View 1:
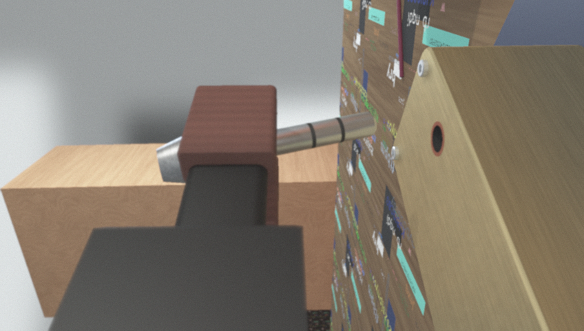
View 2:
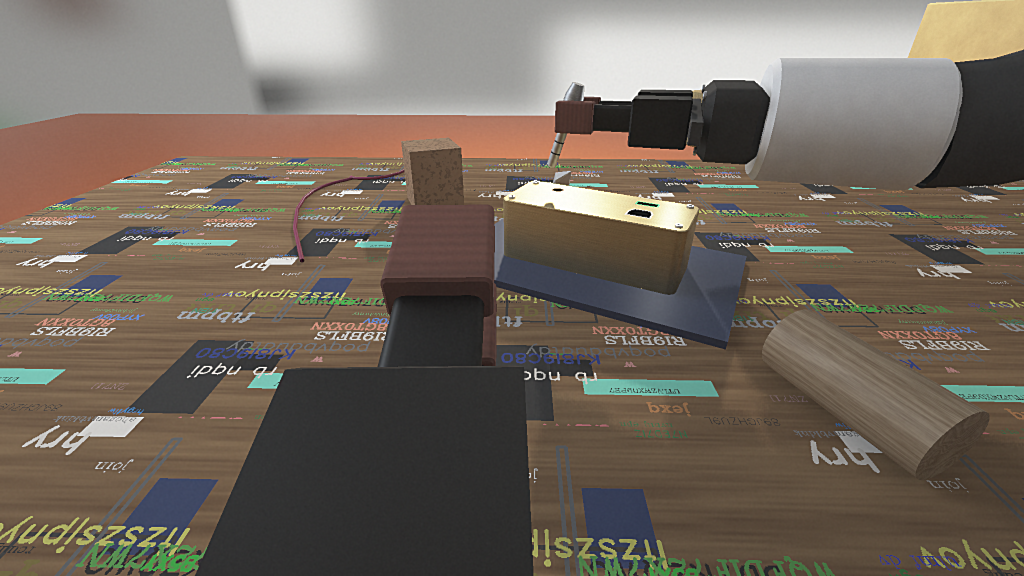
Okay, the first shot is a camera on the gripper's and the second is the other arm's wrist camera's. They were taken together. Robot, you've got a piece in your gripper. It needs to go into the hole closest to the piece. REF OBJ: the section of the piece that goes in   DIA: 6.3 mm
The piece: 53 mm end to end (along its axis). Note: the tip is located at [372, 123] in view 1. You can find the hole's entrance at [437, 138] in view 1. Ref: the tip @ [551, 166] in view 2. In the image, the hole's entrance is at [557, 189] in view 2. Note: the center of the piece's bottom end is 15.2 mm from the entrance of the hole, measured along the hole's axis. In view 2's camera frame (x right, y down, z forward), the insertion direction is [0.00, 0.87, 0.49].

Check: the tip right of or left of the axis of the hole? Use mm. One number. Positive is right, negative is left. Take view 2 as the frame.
-5.2

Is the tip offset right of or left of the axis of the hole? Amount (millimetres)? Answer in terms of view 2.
Left, 5.2 mm

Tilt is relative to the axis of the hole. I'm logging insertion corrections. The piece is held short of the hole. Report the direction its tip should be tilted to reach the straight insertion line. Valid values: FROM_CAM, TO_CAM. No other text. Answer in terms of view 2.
TO_CAM

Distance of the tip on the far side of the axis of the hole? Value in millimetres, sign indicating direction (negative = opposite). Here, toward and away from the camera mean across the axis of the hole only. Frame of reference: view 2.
2.2

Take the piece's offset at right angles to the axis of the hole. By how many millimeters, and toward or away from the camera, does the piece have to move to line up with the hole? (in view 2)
2.2 mm toward the camera.

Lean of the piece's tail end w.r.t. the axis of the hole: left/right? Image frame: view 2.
Right

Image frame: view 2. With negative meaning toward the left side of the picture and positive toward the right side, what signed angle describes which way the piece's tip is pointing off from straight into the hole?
-15.7°

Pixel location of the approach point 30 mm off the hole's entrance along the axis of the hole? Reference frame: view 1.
[316, 141]

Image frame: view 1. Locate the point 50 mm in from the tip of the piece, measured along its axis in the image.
[172, 163]

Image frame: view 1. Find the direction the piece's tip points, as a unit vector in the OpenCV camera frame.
[0.95, -0.20, 0.23]

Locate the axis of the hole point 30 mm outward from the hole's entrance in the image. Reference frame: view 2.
[560, 144]

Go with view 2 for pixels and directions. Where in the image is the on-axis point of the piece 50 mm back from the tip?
[577, 88]

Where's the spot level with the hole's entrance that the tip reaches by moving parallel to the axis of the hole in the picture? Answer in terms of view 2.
[550, 188]

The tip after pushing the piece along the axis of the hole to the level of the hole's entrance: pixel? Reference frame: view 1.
[431, 122]
